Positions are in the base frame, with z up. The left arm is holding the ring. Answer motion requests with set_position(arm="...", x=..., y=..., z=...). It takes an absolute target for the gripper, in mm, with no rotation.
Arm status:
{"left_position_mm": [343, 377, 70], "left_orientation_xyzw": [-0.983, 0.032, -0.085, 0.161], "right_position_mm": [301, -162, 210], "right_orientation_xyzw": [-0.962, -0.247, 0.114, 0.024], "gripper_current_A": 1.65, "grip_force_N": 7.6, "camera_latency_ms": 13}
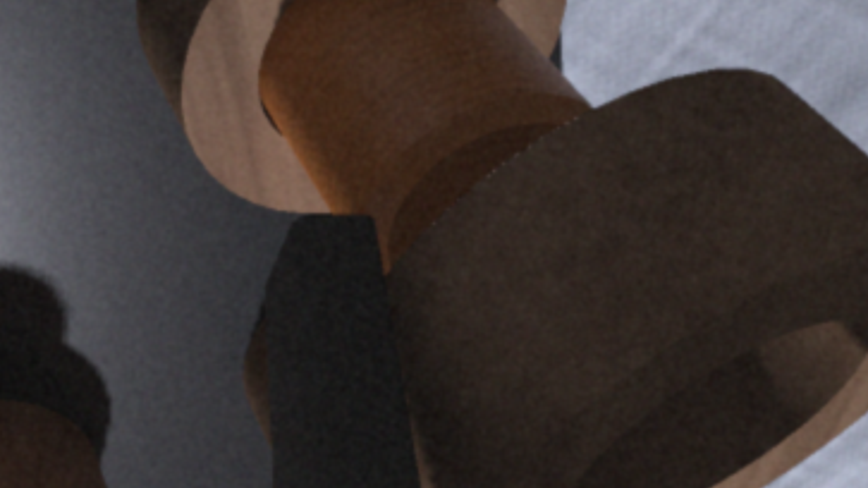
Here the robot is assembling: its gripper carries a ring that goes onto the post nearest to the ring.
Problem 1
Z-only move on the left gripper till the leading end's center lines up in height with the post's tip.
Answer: set_position(arm="left", x=343, y=377, z=59)
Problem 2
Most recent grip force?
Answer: 7.6 N
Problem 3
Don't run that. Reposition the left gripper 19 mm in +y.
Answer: set_position(arm="left", x=343, y=396, z=70)
